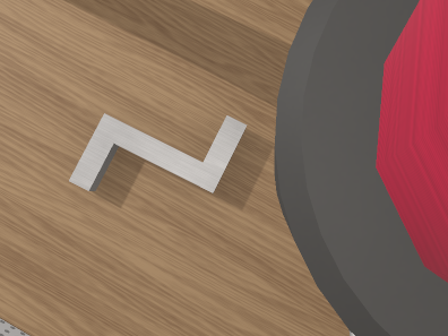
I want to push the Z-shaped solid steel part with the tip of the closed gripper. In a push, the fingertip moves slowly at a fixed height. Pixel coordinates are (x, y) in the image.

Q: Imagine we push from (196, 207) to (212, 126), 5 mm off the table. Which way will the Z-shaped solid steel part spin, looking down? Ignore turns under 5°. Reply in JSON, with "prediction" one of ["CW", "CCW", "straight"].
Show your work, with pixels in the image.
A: In the image, it goes mostly up.
The center of mass is at (159, 154).
The push's line passes right of the center of mass.
Pushing up, right of the center of mass, turns it counterclockwise.
Answer: {"prediction": "CCW"}
